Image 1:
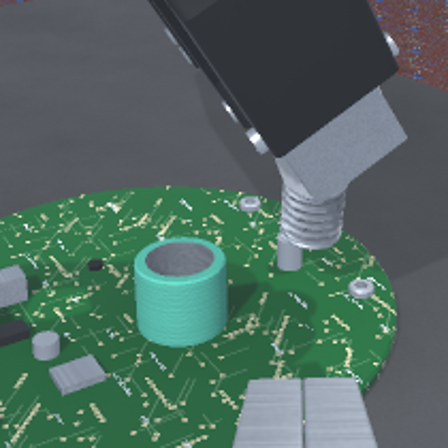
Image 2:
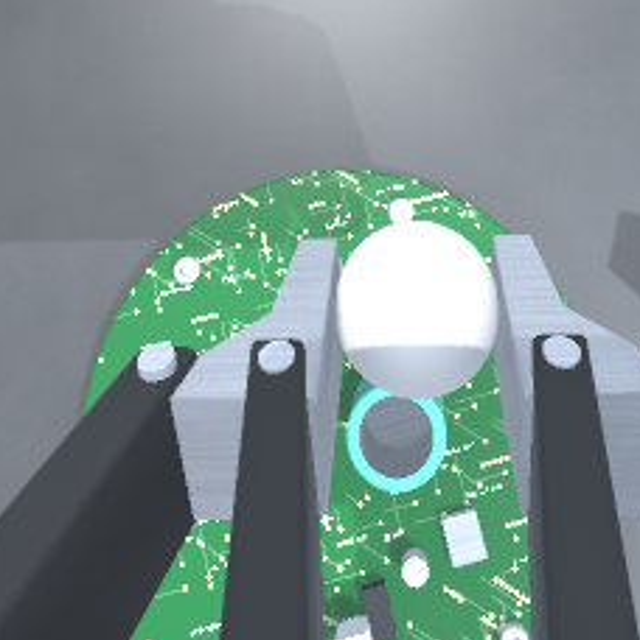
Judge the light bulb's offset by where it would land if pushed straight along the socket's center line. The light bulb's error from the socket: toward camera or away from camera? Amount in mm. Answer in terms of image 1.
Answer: Away from camera, 8 mm.

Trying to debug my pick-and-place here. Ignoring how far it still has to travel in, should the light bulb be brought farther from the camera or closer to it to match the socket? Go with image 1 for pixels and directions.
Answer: Closer

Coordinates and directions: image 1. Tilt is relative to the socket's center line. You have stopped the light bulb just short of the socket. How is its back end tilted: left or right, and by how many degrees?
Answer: Right, 4°

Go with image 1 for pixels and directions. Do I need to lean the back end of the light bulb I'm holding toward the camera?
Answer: No.

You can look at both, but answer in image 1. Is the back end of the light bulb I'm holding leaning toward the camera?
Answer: Yes.

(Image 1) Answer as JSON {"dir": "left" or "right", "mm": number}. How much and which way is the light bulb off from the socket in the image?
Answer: {"dir": "right", "mm": 28}

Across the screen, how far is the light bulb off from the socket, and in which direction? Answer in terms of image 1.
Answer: 28 mm to the right
